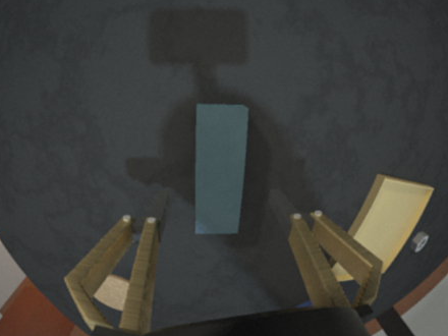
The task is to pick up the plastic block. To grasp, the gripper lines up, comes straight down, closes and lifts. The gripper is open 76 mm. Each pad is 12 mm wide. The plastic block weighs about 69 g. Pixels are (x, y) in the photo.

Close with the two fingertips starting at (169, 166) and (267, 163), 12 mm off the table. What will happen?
It's held firmly, and lifts cleanly.
